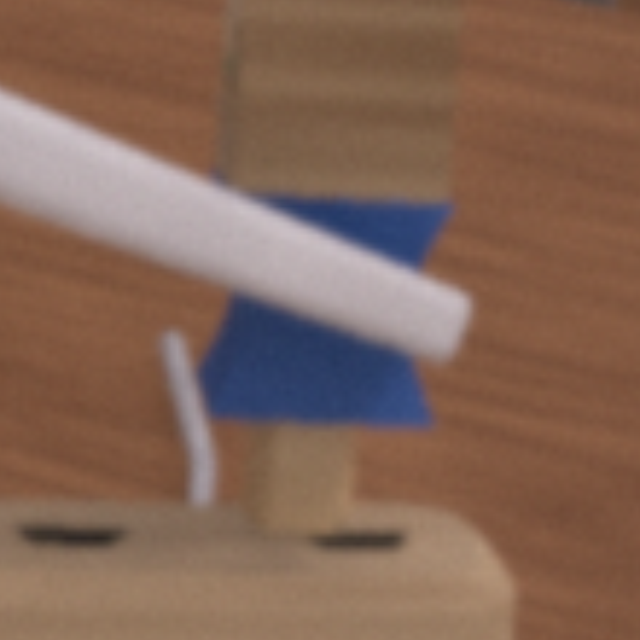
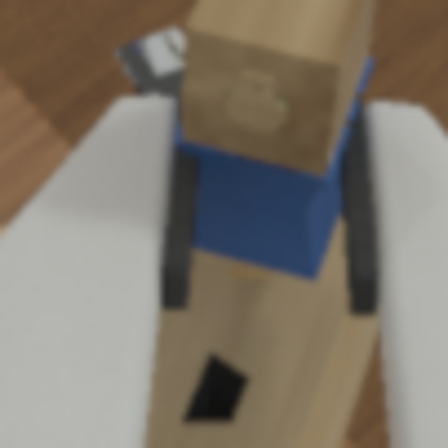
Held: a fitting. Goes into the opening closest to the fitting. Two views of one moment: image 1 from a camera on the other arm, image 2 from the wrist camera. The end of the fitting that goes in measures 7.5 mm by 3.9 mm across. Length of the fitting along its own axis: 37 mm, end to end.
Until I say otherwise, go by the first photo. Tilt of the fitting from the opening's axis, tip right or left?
Left
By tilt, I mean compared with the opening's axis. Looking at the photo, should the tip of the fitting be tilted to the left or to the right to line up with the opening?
To the right.
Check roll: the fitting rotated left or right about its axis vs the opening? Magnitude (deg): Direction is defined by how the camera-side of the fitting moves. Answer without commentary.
1° right
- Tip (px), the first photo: [298, 526]
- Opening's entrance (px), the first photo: [356, 539]
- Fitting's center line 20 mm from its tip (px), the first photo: [323, 232]
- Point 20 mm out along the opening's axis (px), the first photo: [370, 243]
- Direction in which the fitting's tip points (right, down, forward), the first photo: [-0.06, 1.00, 0.05]
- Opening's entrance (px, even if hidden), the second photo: [281, 232]
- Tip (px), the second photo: [259, 257]
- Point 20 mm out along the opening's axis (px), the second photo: [290, 103]
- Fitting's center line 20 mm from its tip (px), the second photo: [273, 122]
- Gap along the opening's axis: 0.6 mm
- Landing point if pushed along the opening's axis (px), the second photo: [259, 260]
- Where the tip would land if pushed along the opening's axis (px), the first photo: [298, 535]
